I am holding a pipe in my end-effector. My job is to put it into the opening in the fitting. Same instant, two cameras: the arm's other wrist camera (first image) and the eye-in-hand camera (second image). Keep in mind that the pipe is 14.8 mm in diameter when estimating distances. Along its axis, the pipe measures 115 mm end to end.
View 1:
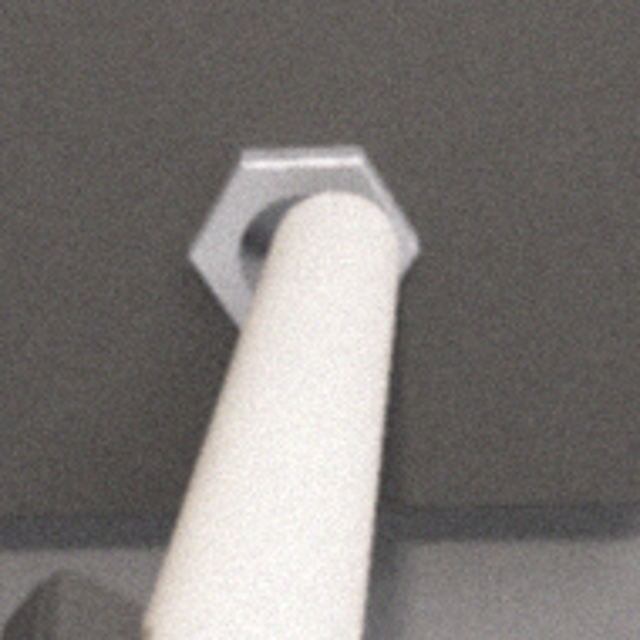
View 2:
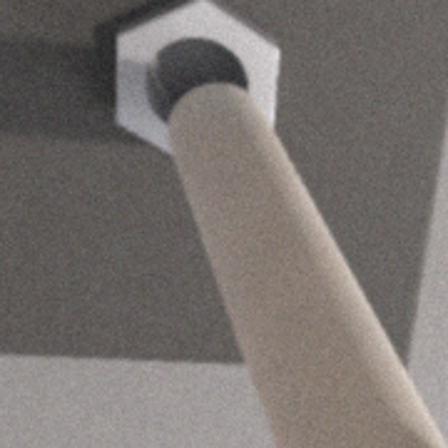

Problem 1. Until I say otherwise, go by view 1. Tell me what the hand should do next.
Swing the pipe's back end 4 degrees right and 8 degrees away from the camera, pivoting on its tip. Move the pipe 4 mm left and 3 mm away from the camera. Then push it straight in.
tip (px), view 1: [335, 255]
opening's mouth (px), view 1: [303, 256]
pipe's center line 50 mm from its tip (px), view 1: [301, 412]
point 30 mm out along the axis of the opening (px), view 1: [304, 373]
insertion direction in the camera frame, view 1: [0.04, -0.52, 0.85]
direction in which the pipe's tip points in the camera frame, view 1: [0.13, -0.39, 0.91]
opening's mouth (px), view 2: [196, 87]
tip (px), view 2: [217, 131]
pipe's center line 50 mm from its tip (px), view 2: [281, 275]
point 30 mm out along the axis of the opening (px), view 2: [195, 173]
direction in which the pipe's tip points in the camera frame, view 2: [-0.27, -0.49, 0.83]
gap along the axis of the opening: 7 mm
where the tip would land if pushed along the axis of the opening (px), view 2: [216, 111]
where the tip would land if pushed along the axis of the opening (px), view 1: [334, 230]
